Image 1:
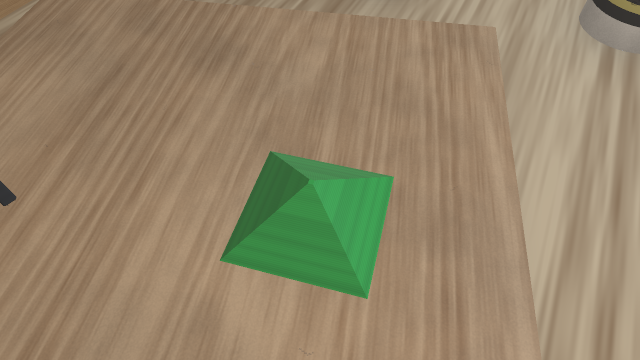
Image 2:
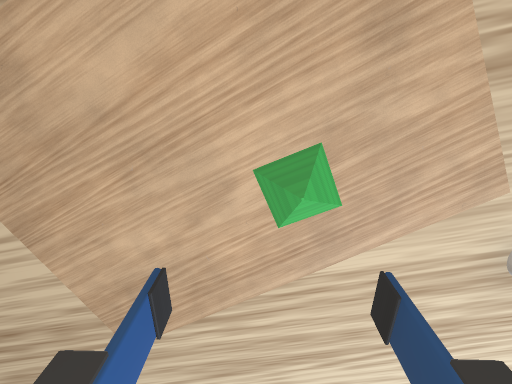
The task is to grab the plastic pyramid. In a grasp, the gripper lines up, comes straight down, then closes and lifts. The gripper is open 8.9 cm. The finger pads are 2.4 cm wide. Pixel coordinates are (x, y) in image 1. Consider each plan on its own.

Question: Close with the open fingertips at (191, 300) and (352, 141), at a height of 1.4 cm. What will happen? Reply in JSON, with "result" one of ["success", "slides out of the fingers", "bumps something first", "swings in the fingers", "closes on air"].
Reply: {"result": "slides out of the fingers"}

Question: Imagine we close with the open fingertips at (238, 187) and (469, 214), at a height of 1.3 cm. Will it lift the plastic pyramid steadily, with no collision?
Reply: No.
